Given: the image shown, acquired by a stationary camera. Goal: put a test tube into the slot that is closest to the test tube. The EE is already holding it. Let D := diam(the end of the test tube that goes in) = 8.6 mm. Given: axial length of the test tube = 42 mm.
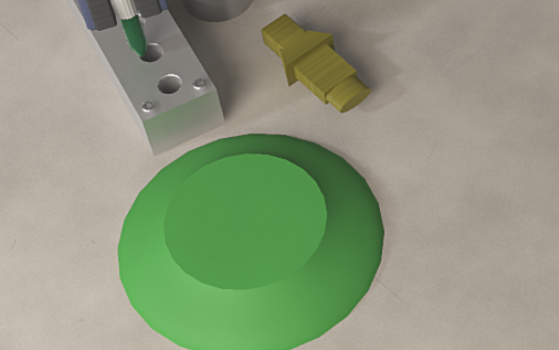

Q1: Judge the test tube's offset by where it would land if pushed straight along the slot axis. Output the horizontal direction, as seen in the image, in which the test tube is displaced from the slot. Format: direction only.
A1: left
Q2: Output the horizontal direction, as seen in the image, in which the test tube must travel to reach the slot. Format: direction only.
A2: right
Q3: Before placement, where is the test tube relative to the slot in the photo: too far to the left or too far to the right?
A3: It's too far to the left.
